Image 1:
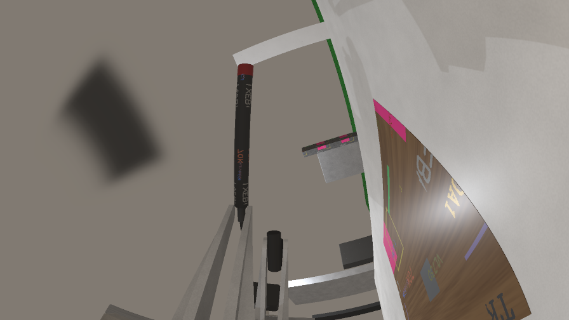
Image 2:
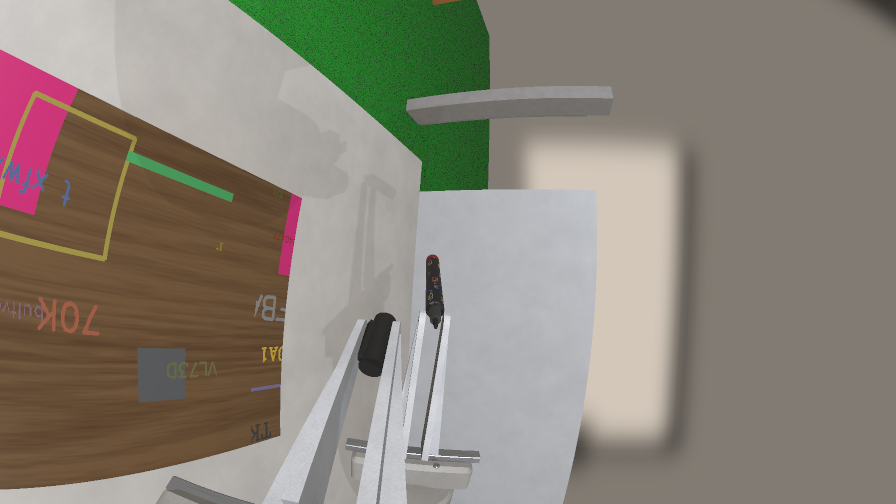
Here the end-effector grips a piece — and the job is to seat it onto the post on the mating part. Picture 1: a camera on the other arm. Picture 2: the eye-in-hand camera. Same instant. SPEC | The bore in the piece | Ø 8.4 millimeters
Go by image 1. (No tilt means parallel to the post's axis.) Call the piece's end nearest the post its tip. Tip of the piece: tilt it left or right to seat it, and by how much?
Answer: Right by 2.5°

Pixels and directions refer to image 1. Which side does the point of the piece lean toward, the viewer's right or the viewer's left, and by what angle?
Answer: The viewer's left, 2.5°

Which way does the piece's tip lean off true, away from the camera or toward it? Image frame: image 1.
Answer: Away

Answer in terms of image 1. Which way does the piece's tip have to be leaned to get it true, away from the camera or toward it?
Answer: Toward

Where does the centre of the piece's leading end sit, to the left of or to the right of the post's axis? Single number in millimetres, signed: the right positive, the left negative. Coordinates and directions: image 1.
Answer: 27.2

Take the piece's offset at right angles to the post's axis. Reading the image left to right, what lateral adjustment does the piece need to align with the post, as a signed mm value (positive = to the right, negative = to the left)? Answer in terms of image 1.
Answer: -27.2 mm

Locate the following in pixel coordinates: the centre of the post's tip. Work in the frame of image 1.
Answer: (241, 230)

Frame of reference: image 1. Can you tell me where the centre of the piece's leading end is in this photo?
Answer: (273, 232)

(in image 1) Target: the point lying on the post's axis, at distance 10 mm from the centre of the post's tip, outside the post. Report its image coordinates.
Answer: (242, 239)

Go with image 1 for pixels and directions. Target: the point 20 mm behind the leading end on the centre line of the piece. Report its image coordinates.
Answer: (274, 253)

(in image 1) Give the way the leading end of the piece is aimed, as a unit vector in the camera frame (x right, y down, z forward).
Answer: [-0.01, -1.00, 0.00]

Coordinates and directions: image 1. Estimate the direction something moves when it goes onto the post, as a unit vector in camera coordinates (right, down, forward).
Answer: [0.05, -0.98, -0.19]

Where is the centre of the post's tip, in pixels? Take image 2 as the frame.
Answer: (435, 327)

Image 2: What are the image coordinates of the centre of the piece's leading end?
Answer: (385, 321)

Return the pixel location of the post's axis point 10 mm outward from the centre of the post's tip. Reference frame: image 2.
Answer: (436, 336)

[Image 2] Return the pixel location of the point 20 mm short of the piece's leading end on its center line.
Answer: (377, 345)

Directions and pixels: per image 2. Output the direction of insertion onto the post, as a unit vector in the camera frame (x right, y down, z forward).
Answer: [-0.03, -0.27, 0.96]

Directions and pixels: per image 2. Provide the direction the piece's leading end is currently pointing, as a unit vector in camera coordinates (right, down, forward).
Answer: [0.05, -0.44, 0.89]

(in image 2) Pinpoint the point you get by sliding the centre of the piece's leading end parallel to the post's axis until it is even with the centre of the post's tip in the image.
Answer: (385, 320)

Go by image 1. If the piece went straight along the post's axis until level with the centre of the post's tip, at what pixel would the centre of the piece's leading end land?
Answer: (273, 231)
